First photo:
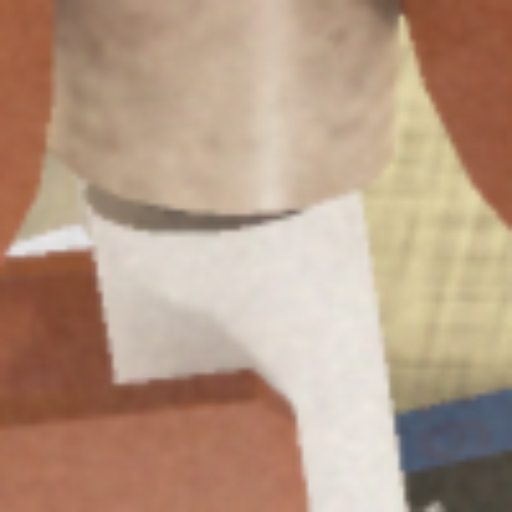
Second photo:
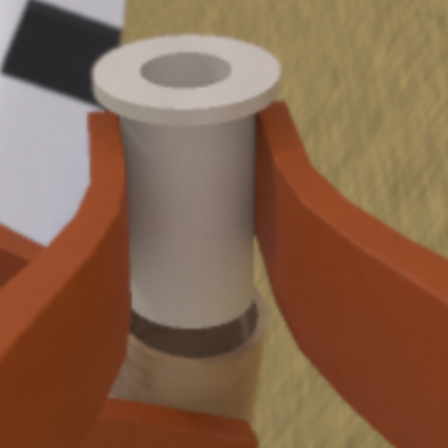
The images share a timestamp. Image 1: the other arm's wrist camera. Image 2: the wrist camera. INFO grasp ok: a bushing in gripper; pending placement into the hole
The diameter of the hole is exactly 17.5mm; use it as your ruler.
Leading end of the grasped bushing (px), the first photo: [219, 176]
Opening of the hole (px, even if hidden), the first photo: [220, 134]
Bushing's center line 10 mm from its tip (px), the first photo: [244, 334]
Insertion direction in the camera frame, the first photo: [-0.03, -0.96, -0.29]
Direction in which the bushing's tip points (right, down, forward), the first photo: [-0.17, -0.96, -0.21]
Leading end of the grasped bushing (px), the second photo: [189, 291]
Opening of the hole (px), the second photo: [187, 308]
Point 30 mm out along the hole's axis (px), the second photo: [207, 109]
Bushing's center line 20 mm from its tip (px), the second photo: [187, 148]
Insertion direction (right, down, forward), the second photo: [0.01, 0.83, 0.55]
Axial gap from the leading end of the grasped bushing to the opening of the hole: 3 mm
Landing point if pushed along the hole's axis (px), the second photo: [187, 308]
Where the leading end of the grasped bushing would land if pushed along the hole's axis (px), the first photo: [220, 134]
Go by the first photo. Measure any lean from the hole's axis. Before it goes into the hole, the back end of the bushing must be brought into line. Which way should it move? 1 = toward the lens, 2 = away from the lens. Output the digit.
2
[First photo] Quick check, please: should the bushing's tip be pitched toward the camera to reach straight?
Yes
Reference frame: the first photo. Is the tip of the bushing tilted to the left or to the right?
The tip is tilted to the left.
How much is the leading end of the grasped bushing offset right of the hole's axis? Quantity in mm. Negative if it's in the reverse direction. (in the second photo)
0
